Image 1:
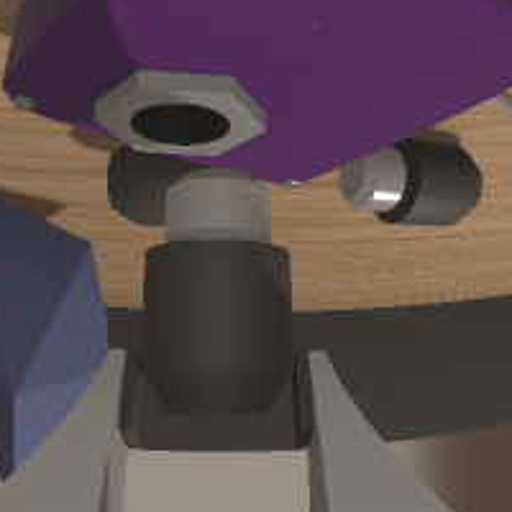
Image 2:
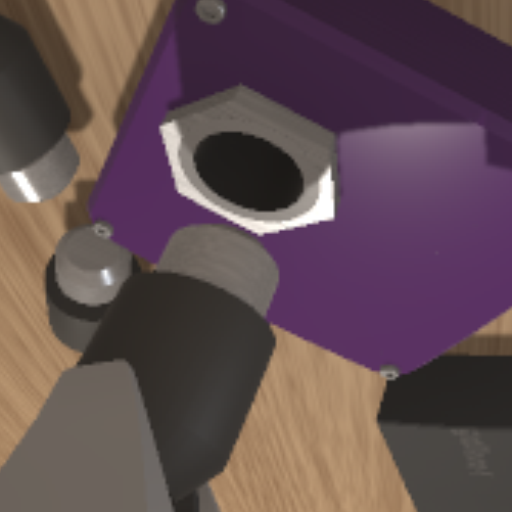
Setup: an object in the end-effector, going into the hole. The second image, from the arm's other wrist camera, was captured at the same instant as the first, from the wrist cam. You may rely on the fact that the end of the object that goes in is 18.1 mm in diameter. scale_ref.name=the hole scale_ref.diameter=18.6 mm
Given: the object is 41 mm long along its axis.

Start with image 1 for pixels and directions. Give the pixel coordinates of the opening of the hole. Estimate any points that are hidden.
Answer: (180, 125)
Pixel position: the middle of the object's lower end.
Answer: (217, 180)
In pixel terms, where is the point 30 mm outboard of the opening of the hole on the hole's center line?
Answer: (174, 286)
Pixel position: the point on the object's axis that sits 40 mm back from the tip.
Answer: (217, 406)
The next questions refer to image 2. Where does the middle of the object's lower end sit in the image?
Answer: (229, 249)
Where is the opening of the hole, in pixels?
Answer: (247, 173)
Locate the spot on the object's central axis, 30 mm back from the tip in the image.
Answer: (152, 411)
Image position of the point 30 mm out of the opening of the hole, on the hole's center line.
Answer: (175, 327)
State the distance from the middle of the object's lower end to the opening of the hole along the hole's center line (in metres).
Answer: 0.010 m
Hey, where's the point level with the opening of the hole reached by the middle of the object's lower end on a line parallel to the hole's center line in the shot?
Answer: (250, 201)
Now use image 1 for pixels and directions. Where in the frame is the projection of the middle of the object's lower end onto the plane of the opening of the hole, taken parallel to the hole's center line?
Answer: (218, 128)
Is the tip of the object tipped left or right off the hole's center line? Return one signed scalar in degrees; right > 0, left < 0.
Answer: 0
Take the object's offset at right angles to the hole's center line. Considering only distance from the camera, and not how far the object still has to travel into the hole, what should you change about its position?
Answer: Move it closer to the camera
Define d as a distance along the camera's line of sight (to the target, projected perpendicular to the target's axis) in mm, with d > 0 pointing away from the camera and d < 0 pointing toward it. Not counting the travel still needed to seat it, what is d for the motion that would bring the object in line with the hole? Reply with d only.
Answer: -1
